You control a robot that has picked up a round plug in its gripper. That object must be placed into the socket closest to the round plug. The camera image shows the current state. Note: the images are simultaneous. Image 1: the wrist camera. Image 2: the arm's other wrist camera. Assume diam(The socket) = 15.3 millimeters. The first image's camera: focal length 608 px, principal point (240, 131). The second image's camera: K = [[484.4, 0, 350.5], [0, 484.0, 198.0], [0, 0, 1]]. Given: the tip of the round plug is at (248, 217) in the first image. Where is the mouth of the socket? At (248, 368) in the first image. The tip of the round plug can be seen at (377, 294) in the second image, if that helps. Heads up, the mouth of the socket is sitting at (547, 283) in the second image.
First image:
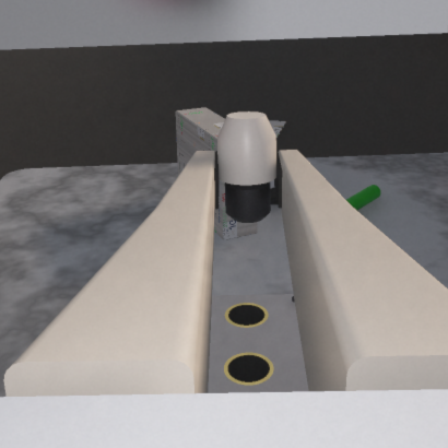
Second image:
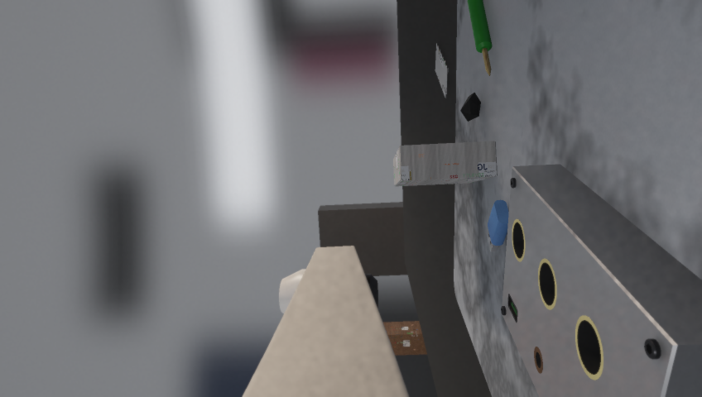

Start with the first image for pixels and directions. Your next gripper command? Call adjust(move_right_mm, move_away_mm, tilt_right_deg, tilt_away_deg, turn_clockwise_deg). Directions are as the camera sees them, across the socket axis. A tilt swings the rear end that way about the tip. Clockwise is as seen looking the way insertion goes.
adjust(-0.3, 3.2, 1, -4, 0)
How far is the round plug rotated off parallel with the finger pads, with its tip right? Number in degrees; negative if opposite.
0.8
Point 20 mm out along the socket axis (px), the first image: (248, 319)
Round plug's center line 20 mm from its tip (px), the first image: (247, 158)
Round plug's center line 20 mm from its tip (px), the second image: (321, 295)
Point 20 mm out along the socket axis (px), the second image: (490, 286)
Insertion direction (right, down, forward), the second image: [1.00, -0.04, -0.04]
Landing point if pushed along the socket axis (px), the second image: (550, 288)
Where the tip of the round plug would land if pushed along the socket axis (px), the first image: (249, 374)
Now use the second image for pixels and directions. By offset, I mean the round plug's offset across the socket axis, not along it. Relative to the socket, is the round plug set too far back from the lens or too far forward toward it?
Too far forward toward the lens, 2.8 mm.
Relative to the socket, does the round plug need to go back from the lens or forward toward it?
Back from the lens, 2.8 mm.
